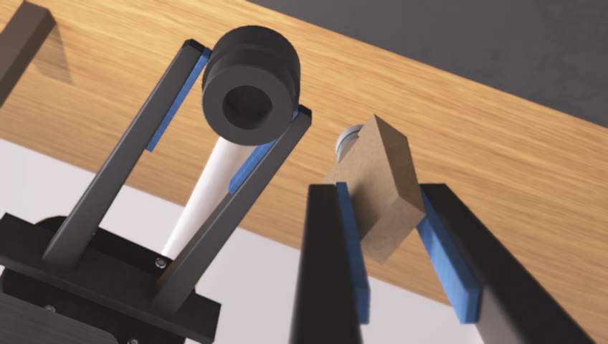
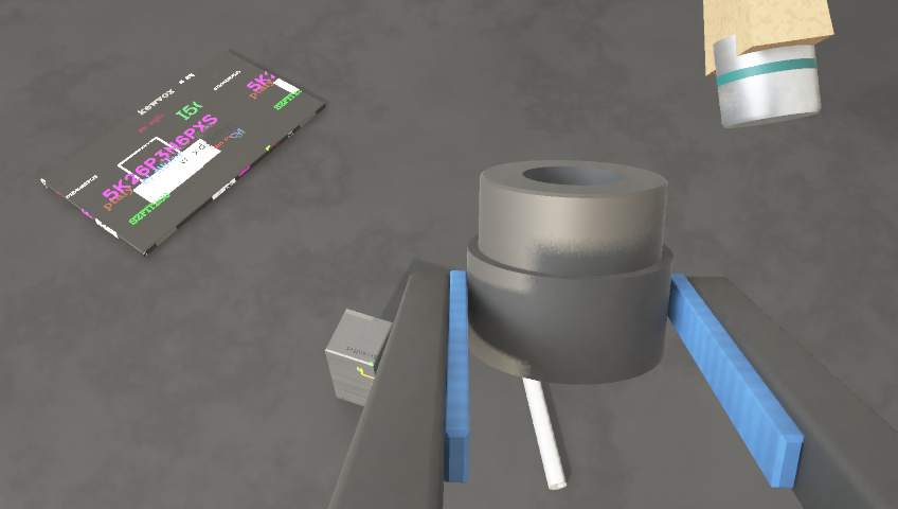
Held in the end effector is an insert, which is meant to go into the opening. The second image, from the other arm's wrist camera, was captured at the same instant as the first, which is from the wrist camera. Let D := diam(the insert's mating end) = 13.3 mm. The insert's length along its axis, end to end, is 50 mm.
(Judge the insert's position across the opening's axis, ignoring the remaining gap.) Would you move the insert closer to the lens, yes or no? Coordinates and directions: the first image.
Yes
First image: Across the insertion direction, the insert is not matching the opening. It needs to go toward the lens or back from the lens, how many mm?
Toward the lens, 8 mm.
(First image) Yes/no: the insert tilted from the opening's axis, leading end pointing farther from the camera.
Yes
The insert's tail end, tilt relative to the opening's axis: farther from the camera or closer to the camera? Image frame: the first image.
Closer
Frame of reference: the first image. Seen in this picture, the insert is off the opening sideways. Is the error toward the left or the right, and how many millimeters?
Toward the right, 30 mm
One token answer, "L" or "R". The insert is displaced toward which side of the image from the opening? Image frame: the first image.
R
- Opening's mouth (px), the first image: (247, 108)
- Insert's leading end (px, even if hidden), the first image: (360, 147)
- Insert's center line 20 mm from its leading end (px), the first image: (369, 173)
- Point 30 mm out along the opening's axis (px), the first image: (234, 175)
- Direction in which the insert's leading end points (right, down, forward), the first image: [0.00, -0.34, 0.94]
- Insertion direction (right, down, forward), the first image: [0.01, -0.59, 0.81]
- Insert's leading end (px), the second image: (771, 120)
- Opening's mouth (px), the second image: (572, 175)
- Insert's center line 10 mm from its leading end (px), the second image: (762, 50)
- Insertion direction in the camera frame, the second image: [-0.01, 0.96, 0.29]
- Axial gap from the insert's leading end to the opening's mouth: 0.006 m
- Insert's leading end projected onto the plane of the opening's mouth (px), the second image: (765, 164)
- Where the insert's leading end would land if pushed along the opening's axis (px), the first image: (358, 134)
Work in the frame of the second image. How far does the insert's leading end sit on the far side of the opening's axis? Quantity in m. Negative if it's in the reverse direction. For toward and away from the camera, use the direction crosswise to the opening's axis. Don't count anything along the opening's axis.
+0.018
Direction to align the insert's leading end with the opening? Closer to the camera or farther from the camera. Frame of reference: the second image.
Closer
